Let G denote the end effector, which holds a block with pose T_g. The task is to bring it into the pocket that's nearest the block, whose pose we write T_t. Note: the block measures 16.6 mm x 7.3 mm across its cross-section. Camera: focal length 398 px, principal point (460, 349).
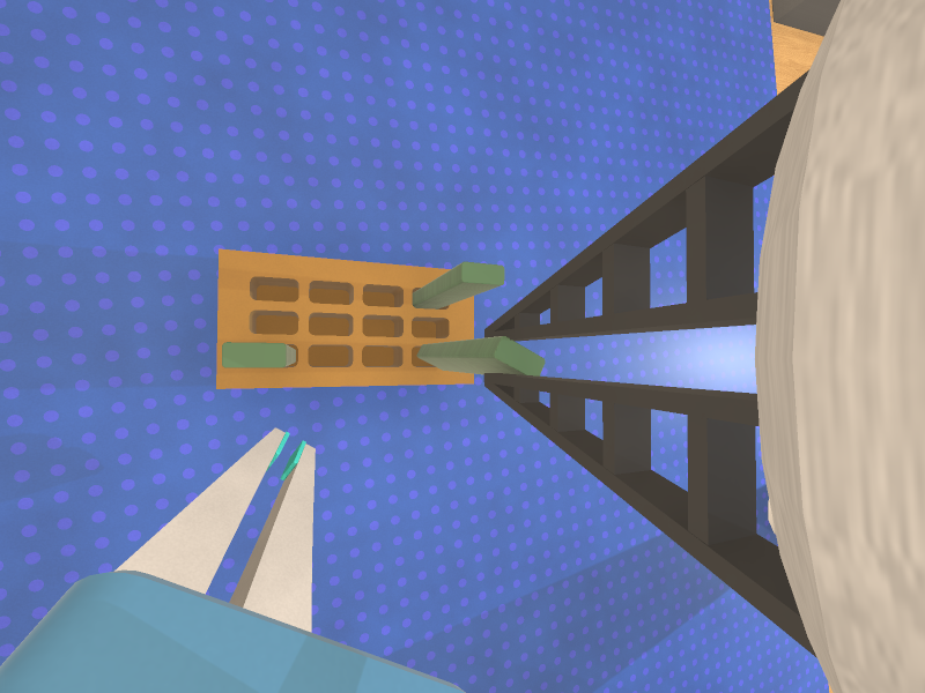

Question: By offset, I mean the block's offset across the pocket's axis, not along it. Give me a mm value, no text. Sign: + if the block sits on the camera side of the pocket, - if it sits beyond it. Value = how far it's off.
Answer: -1

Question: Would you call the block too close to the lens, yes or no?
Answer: No

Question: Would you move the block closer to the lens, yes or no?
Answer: Yes

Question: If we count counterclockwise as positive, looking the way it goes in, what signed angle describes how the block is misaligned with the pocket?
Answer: -26°

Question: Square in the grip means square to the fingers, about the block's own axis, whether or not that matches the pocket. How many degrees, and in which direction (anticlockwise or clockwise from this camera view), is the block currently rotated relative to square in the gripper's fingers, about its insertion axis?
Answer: 26°, clockwise

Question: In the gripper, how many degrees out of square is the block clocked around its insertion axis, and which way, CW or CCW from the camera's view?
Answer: 26° CW

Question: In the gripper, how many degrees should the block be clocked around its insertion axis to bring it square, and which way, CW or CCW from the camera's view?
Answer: 26° CCW
